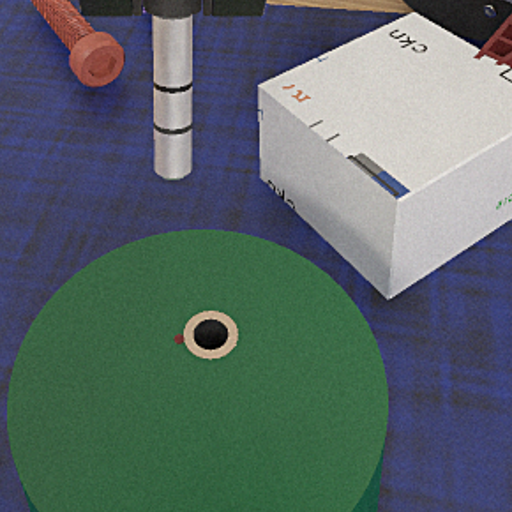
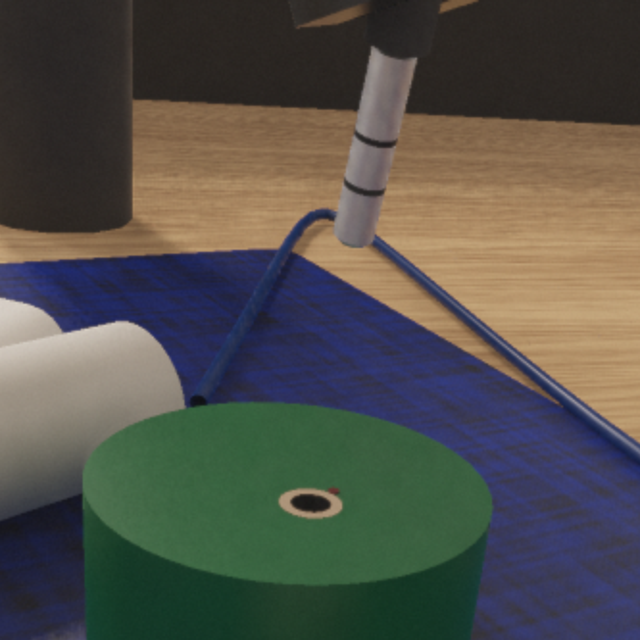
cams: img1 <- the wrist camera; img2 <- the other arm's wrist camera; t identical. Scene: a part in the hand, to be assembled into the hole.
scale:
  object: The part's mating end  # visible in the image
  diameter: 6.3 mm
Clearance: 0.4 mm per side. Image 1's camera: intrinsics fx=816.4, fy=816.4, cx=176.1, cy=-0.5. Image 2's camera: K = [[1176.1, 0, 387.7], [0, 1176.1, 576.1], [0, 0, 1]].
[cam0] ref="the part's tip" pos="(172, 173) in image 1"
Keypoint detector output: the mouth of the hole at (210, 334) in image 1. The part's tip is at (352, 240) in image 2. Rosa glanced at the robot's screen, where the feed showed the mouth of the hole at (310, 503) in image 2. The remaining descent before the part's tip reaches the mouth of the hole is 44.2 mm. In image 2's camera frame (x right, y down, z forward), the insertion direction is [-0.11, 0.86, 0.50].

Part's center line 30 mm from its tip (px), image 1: (172, 7)
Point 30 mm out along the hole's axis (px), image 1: (202, 229)
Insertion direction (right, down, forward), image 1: [0.07, 0.84, 0.53]
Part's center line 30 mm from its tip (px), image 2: (396, 43)
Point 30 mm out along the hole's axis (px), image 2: (324, 334)
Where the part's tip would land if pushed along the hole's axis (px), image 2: (328, 497)
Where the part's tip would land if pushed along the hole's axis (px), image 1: (189, 335)
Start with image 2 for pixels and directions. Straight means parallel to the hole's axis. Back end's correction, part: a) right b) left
b
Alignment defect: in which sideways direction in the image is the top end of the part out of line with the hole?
Right
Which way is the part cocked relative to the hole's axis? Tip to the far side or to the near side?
Far side
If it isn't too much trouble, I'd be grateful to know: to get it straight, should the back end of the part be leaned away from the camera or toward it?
Away
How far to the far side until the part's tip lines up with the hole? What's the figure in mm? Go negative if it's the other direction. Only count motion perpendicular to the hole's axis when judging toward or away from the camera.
-3
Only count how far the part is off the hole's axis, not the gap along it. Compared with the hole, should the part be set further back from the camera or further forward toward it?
Further forward
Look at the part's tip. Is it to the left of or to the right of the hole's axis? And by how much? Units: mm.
Right, 3 mm
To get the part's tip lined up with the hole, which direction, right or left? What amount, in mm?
Left, 3 mm
